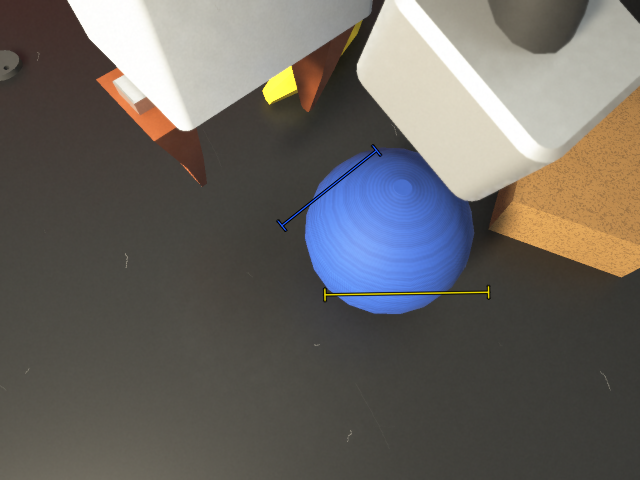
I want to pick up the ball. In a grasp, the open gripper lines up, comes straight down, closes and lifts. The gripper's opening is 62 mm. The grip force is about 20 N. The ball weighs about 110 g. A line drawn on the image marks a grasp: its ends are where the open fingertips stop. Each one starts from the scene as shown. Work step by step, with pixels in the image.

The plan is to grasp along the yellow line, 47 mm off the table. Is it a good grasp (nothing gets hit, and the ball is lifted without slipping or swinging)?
Open fingertips: (324, 294) and (488, 292)
Way in: clear.
The fingers overlap it by 7 mm from their tips.
They only catch its edge, so the first finger pushes it aside.
Answer: No

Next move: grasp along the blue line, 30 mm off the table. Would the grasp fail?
Open fingertips: (281, 225) and (376, 150)
Way in: clear.
The fingers overlap it by 17 mm from their tips.
They only catch its edge, so the first finger pushes it aside.
Answer: Yes.
